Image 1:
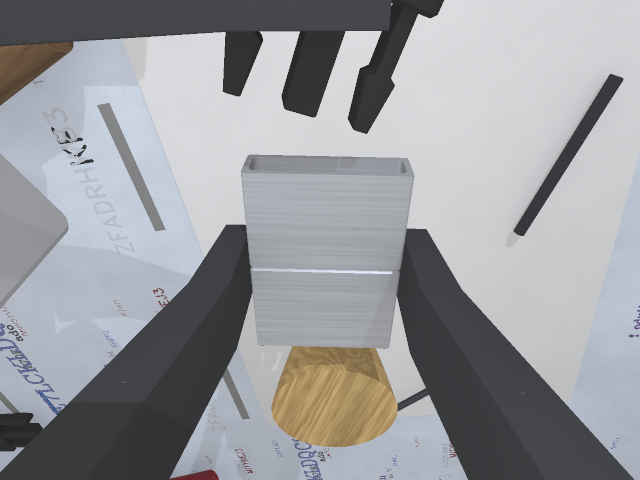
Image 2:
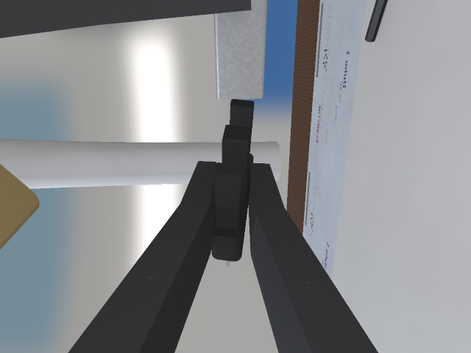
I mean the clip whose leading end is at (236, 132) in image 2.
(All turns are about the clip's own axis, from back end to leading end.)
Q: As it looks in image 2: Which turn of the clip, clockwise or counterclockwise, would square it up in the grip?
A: Counterclockwise
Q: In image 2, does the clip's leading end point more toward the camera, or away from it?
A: Toward
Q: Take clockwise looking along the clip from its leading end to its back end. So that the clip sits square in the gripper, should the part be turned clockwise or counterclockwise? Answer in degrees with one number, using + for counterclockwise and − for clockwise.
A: 6.0
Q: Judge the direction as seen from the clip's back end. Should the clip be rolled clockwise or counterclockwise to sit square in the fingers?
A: Clockwise
